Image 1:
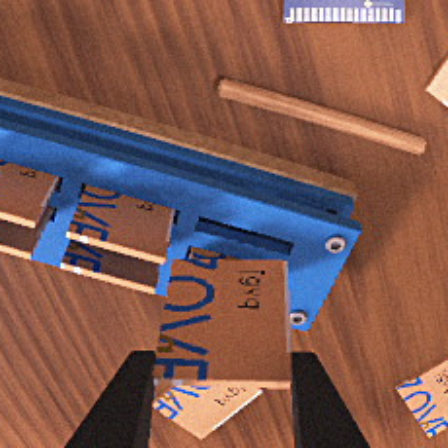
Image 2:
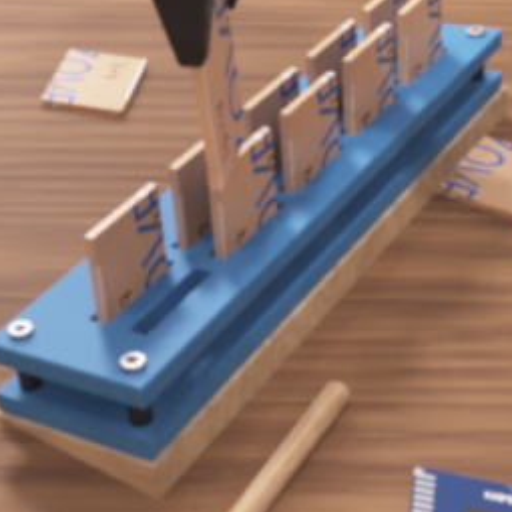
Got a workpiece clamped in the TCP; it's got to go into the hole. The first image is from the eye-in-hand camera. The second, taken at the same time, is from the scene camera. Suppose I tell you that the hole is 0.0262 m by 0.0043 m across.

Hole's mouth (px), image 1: (244, 236)
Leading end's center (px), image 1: (230, 262)
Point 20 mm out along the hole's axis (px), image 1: (244, 284)
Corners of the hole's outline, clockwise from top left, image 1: (199, 217), (294, 243), (288, 255), (194, 230)
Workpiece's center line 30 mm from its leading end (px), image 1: (222, 375)
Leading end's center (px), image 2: (229, 163)
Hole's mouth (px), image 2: (171, 299)
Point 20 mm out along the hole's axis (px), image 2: (161, 215)
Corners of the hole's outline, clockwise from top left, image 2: (128, 329), (195, 267), (212, 270), (146, 334)
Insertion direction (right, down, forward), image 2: [0.15, 0.85, 0.50]
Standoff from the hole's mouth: 30.0 mm
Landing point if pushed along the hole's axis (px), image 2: (242, 294)
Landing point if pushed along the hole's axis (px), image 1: (232, 190)
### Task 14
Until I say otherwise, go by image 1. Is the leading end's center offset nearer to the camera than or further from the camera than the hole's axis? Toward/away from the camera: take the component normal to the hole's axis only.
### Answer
Nearer
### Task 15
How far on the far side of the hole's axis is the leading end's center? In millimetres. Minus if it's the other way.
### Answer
-14.1
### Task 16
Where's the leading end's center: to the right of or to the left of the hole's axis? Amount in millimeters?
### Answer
Left, 3.3 mm
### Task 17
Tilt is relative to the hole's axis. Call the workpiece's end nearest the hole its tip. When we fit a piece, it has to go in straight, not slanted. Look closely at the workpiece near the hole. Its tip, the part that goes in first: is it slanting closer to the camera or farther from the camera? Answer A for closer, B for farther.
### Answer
A
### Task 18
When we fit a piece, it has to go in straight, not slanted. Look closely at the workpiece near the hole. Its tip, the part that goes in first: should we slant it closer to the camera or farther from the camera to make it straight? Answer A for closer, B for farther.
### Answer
B
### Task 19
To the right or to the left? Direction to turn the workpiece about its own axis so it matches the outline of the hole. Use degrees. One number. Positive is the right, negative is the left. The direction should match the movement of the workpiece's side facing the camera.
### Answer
18
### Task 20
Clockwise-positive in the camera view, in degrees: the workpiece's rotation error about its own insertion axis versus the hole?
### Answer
-18°
